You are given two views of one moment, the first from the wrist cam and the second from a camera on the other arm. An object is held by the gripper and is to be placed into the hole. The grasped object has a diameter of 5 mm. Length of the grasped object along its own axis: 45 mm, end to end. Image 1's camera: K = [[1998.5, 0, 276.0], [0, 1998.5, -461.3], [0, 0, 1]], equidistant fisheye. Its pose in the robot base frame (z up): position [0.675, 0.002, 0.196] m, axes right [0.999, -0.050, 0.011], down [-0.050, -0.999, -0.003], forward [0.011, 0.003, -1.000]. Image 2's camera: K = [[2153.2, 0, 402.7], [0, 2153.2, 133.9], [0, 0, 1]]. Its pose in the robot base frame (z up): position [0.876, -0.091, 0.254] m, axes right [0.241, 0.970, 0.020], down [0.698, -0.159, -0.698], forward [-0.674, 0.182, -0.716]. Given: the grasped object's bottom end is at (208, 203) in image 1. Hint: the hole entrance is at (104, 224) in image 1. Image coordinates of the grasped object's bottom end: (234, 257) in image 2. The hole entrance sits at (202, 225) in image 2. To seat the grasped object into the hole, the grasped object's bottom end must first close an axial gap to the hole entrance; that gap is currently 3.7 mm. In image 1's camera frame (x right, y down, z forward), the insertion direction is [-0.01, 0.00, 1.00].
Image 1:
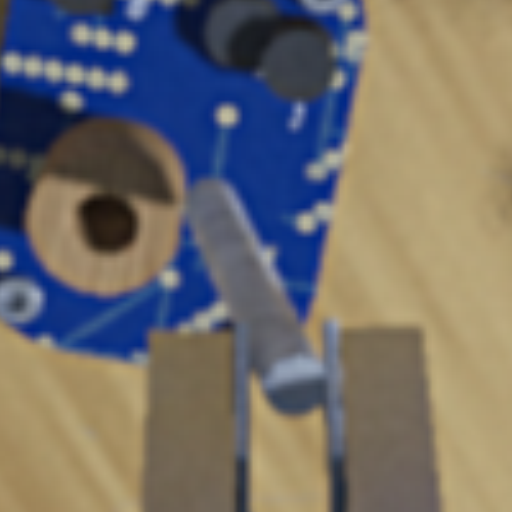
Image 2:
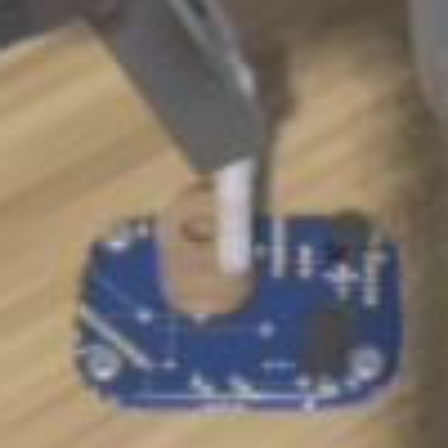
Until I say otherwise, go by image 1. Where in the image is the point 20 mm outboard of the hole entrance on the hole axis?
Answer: (87, 298)

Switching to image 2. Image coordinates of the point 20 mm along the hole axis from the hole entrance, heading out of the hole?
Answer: (196, 133)

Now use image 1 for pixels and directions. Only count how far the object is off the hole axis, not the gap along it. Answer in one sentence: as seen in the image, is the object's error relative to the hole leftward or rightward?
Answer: Its error is rightward.

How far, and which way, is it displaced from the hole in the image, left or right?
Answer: 10 mm right

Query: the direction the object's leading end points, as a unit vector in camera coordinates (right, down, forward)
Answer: [-0.17, 0.01, 0.98]

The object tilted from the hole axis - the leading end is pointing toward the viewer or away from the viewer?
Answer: Away

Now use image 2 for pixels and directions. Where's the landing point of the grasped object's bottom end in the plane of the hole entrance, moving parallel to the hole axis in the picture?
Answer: (235, 273)

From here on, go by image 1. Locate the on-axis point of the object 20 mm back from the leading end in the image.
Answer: (242, 274)

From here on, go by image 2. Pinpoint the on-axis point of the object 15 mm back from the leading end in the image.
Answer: (234, 201)

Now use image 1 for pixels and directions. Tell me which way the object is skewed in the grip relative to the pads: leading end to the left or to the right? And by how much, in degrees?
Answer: 9° left

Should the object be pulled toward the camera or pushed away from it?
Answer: pushed

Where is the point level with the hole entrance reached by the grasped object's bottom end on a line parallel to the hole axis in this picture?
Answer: (209, 191)

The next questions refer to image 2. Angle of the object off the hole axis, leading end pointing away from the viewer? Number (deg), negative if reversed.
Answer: 9

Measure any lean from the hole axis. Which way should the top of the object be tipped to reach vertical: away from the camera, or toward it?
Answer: away
